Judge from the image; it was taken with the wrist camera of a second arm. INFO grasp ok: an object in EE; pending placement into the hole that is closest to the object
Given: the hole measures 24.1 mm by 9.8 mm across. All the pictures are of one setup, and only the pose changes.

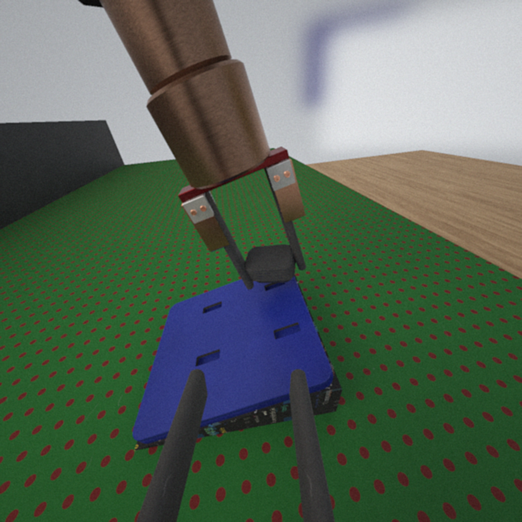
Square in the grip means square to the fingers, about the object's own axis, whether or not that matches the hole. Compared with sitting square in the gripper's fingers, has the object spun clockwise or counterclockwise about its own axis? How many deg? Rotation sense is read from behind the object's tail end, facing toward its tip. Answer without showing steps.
Clockwise, 21°

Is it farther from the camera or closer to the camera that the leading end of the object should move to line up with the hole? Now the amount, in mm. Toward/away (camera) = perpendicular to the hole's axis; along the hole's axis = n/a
Farther, 5 mm

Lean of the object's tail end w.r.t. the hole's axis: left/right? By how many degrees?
Right, 2°

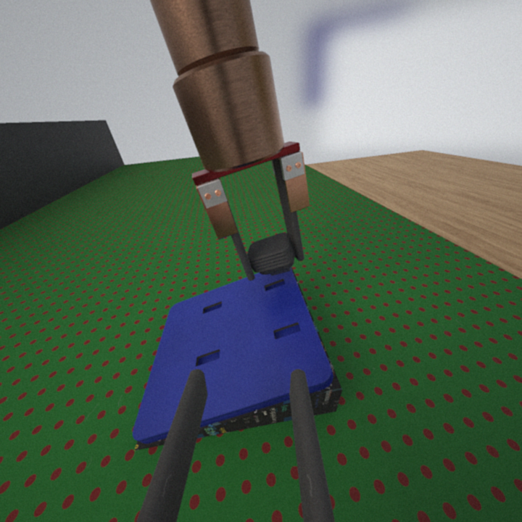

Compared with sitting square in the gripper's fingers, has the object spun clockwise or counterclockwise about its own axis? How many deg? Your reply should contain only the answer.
Clockwise, 25°

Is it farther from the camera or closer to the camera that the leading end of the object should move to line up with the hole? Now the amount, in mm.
Closer, 4 mm

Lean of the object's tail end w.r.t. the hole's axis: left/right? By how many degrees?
Left, 6°

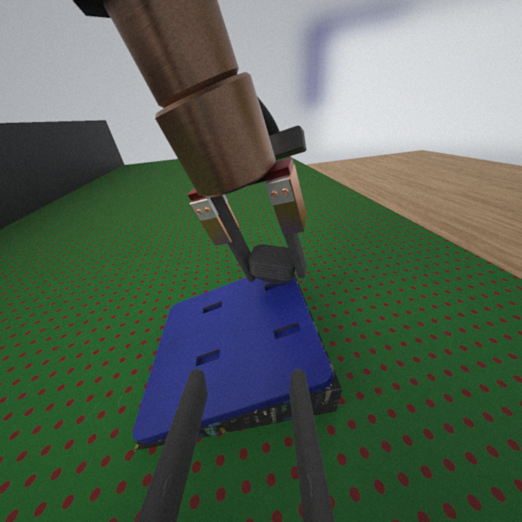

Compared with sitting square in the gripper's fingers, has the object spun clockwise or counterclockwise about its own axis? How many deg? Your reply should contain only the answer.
0°

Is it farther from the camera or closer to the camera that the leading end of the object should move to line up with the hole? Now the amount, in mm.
Closer, 4 mm

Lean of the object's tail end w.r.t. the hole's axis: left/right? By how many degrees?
Right, 17°

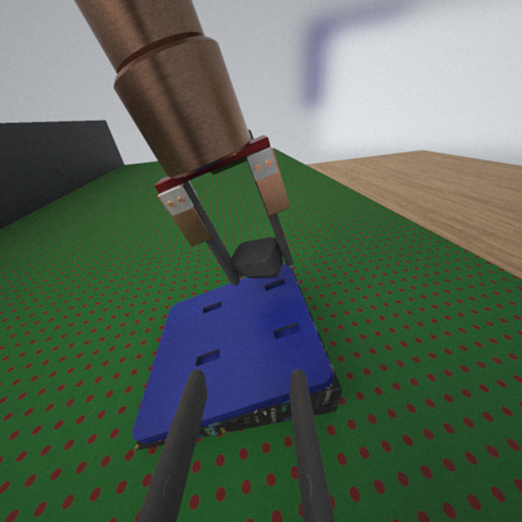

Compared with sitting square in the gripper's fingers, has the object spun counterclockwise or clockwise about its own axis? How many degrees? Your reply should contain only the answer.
Clockwise, 30°

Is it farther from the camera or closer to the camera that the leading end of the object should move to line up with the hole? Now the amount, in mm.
Farther, 7 mm

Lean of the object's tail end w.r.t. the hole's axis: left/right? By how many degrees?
Left, 9°

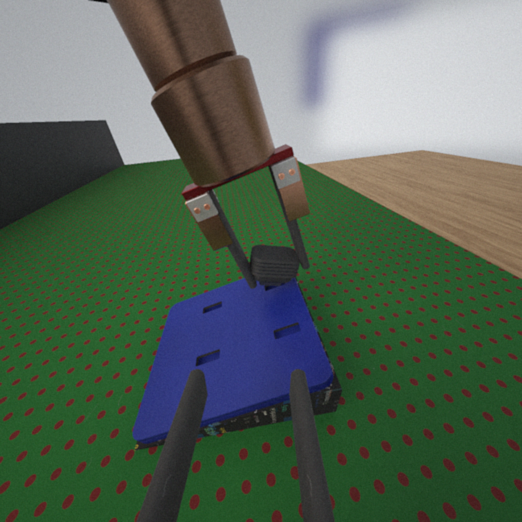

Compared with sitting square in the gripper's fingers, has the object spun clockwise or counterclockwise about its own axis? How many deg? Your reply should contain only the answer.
0°

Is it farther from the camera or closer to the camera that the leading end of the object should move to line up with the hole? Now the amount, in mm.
Farther, 7 mm

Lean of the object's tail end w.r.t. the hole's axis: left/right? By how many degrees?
Right, 29°

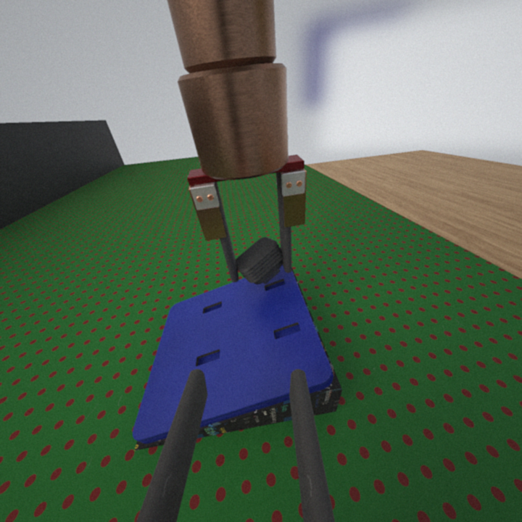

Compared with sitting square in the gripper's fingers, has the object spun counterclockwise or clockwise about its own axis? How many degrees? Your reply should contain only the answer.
Counterclockwise, 23°

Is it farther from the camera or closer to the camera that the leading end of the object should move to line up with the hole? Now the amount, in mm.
Closer, 3 mm

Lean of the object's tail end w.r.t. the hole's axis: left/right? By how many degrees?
Left, 9°

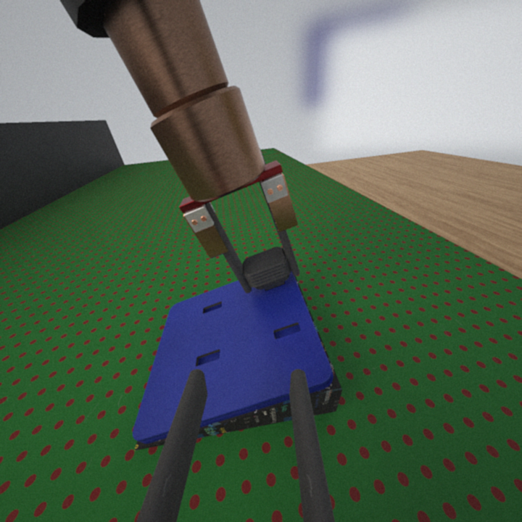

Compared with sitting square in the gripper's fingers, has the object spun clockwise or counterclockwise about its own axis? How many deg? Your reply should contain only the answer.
0°

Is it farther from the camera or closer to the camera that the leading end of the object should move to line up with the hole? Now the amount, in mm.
0 mm

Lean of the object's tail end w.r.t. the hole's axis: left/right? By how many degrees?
0°

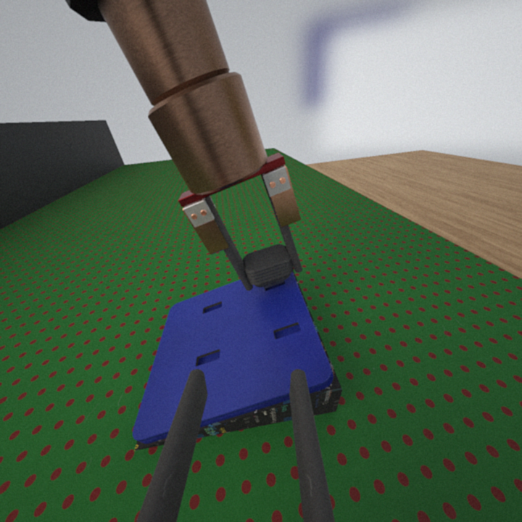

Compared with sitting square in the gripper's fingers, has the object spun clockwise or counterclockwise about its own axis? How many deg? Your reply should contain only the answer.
Counterclockwise, 4°

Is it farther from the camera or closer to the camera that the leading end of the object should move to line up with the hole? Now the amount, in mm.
Farther, 2 mm

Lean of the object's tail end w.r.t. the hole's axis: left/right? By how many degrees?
Right, 6°
